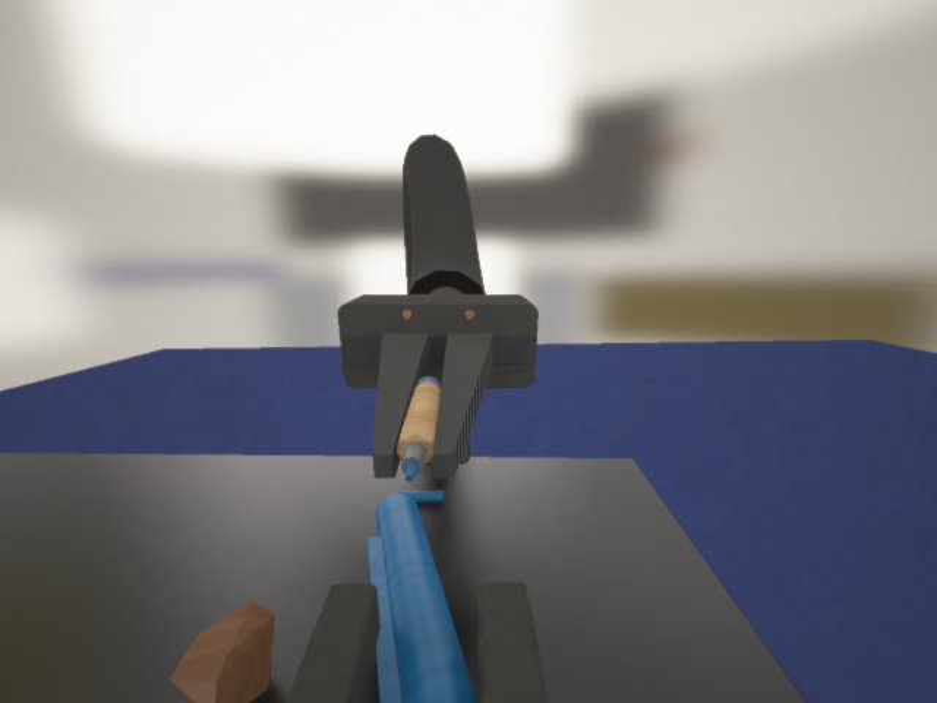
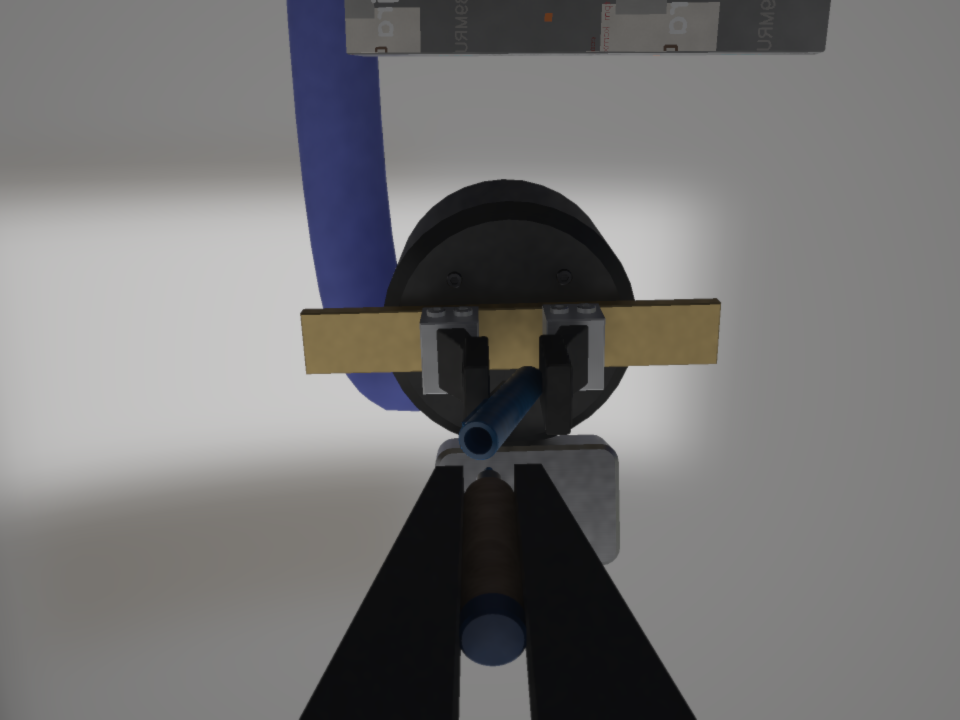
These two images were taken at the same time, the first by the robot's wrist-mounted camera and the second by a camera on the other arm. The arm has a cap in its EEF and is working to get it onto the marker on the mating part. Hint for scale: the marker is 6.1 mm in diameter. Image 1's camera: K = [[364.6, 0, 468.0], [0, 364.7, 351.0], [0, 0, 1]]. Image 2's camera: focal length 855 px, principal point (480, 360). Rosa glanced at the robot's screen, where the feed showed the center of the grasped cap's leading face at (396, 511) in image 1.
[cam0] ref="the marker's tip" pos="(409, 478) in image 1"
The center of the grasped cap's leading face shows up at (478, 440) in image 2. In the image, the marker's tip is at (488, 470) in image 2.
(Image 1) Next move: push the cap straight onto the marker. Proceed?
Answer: Not yet. Swing the cap's back end 15° left and 9° away from the camera, pivoting on its leading end. Shift the cap 1.1 mm right and 4.5 mm toward the camera. Then push it straight on.
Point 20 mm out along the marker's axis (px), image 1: (394, 544)
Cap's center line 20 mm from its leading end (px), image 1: (410, 579)
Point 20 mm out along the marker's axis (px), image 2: (487, 431)
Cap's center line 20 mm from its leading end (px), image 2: (502, 412)
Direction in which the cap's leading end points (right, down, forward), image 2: [-0.29, 0.25, -0.92]
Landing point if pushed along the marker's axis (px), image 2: (478, 453)
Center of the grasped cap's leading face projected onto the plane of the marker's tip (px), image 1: (400, 493)
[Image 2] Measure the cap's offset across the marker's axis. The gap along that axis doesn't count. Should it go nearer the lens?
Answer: No
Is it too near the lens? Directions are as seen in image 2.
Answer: Yes
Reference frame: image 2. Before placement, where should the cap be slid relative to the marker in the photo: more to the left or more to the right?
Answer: It should be slid more to the right.
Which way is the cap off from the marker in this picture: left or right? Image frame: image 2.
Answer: left
